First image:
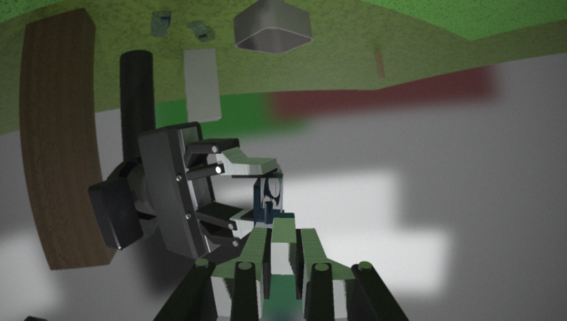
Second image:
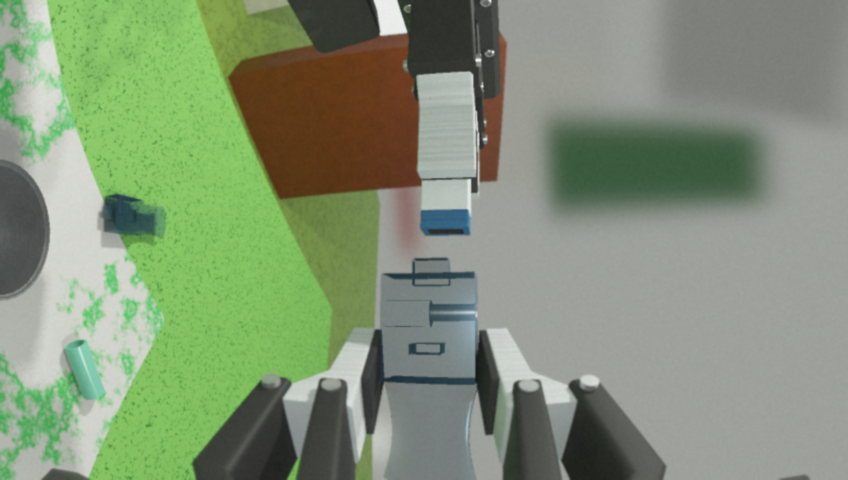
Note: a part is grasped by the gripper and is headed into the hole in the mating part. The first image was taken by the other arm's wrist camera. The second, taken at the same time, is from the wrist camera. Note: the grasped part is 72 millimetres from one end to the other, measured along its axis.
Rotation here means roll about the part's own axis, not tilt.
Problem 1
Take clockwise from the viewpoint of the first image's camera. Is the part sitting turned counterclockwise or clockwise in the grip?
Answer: Clockwise
